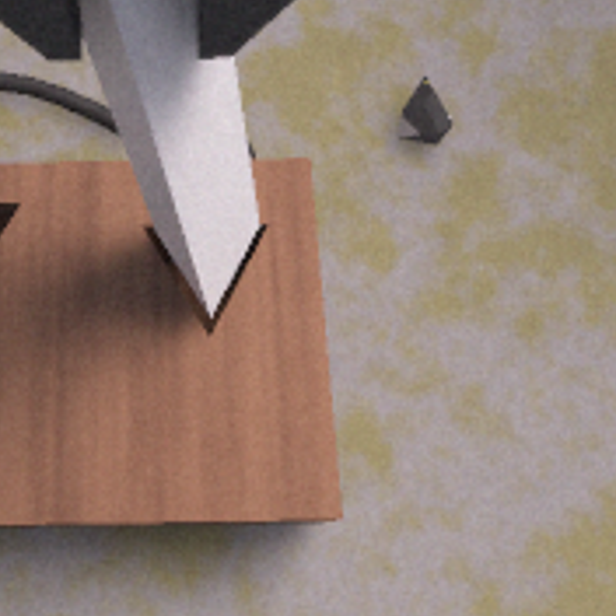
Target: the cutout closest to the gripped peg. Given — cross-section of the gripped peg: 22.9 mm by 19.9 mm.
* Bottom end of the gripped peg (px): [208, 257]
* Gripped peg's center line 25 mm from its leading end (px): [195, 209]
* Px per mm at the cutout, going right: 4.6

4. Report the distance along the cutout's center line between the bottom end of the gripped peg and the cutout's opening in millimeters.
Hard to tell when looking along the axis: about 0 to 11 mm. A look from the side would help.

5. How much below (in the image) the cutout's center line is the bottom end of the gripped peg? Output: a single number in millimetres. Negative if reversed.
0.0

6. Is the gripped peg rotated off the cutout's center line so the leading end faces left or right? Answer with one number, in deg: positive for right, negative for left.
+8

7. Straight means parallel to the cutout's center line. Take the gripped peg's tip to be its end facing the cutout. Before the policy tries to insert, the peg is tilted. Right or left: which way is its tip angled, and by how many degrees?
Right, 8 degrees

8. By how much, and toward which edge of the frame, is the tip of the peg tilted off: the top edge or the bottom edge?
7° toward the bottom edge

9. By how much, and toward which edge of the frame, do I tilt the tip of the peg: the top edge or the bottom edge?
7° toward the top edge
